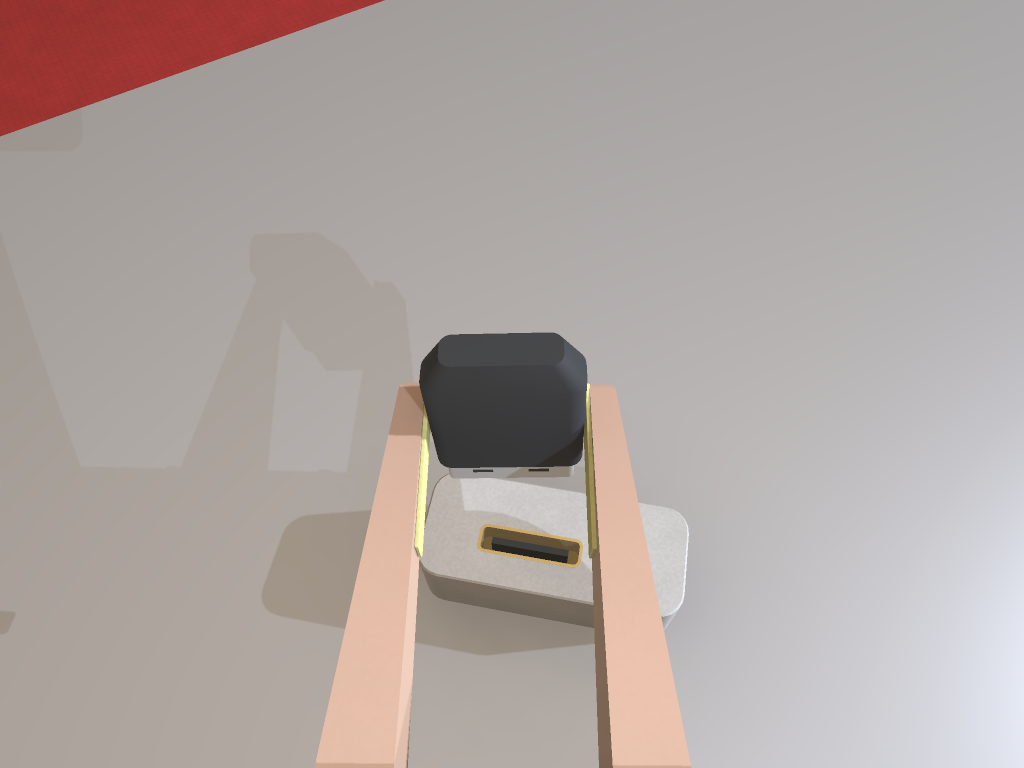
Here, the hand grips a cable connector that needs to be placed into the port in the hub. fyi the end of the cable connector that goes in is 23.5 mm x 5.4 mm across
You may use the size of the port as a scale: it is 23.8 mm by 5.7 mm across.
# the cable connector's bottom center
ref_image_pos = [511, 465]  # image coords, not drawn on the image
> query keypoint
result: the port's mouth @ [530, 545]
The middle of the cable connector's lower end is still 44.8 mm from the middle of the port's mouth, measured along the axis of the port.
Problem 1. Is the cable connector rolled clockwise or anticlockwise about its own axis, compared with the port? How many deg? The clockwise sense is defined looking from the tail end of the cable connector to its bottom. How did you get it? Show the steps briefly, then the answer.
Across its bottom, its midline runs from [450, 466] to [573, 465]
Matched to the port, that would run from [452, 456] to [572, 474]
So it's rolled about 10° anticlockwise
Final answer: Anticlockwise, 10°
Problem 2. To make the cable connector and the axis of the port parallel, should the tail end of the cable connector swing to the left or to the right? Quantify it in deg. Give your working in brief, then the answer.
Bottom at [511, 465]
30 mm back along its center line: [503, 376]
If it were straight, that would be at [508, 384]
The difference has a component of 5.3 px to the left
At about 6.32 px/mm, that's 5.3 / 6.32 = 0.8 mm
Its tail end leans asin(0.8 / 30) = 2° that way, so its bottom points to the right
Final answer: Right, 2°
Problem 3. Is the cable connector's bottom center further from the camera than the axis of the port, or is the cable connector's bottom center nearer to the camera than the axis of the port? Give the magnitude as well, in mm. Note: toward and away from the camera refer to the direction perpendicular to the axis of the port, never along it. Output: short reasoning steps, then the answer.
Bottom at [511, 465], port at [530, 545]
Gap along the axis ≈ 44.8 mm
Pushed straight in, it lands at [514, 544]
Its miss has a component of 0.7 px further from the camera
Scale that way ≈ 3.99 px/mm
Offset = 0.7 / 3.99 = 0.2 mm
Final answer: Further, 0.2 mm
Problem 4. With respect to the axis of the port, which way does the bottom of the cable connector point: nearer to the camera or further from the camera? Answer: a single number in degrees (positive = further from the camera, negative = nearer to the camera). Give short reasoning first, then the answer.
Bottom at [511, 465]
30 mm back along its center line: [503, 376]
If it were straight, that would be at [508, 384]
The difference has a component of 8.7 px further from the camera
At about 5.38 px/mm, that's 8.7 / 5.38 = 1.6 mm
Its tail end leans asin(1.6 / 30) = 3° that way, so its bottom points nearer to the camera
Final answer: -3
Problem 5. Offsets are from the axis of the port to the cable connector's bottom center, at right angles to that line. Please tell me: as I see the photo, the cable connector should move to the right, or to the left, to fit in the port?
To the right
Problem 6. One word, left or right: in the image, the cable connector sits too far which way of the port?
left
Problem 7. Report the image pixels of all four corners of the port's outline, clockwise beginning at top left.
[484, 526], [580, 542], [577, 565], [479, 548]
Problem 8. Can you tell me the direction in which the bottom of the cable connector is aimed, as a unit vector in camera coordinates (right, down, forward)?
[0.04, 0.56, 0.82]
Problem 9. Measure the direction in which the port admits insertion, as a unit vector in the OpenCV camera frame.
[0.02, 0.52, 0.85]
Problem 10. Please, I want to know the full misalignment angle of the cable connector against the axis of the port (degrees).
3°
